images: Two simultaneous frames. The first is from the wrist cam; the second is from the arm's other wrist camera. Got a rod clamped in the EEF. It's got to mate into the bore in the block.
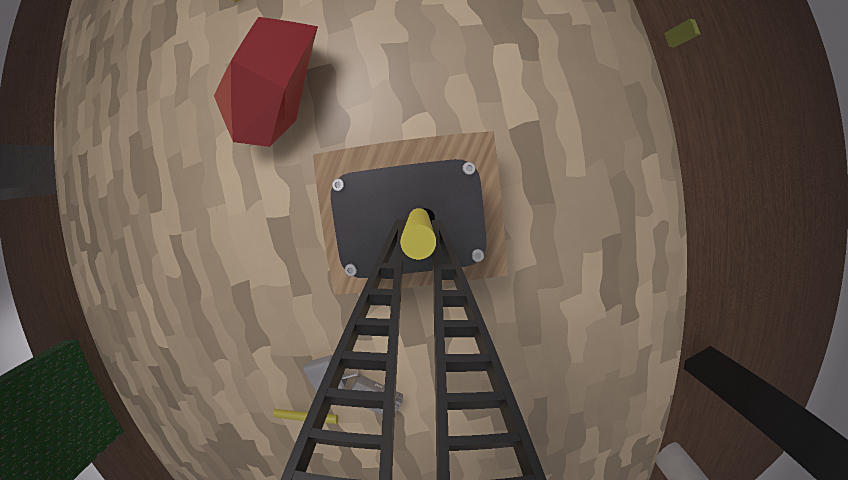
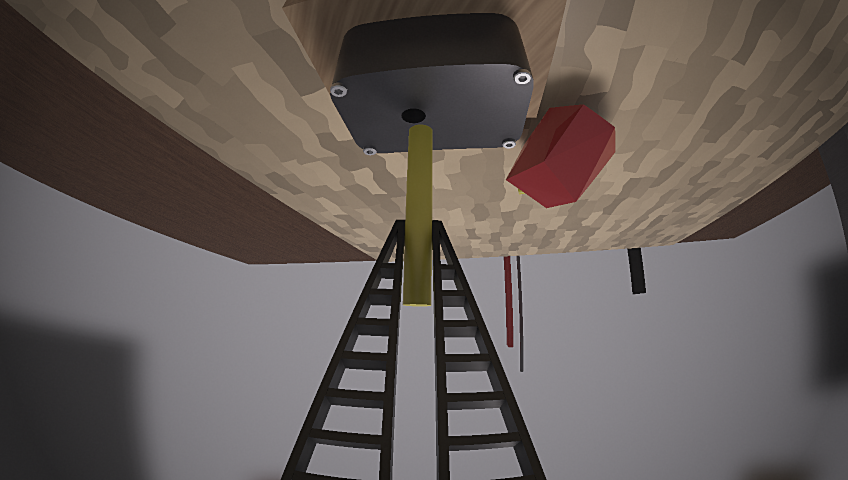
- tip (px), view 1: [418, 218]
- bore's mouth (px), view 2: [413, 116]
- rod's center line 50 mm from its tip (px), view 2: [418, 249]
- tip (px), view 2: [420, 131]
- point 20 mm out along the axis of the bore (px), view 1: [425, 222]
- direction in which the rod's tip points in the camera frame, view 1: [-0.01, -0.16, 0.99]
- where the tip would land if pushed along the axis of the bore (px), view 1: [419, 216]
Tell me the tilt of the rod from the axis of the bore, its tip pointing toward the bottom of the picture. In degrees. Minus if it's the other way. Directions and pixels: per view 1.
0
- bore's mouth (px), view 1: [425, 218]
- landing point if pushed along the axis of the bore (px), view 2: [421, 117]
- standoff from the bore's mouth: 7.7 mm
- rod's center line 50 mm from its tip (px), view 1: [418, 232]
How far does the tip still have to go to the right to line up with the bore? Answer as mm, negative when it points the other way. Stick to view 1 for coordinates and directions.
3.1
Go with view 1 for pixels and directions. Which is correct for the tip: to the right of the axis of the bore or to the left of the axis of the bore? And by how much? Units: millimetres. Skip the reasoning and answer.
left, 3.1 mm
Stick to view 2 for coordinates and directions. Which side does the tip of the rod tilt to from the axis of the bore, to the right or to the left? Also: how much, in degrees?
right, 1°
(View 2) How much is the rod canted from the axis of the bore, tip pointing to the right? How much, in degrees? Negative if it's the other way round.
1
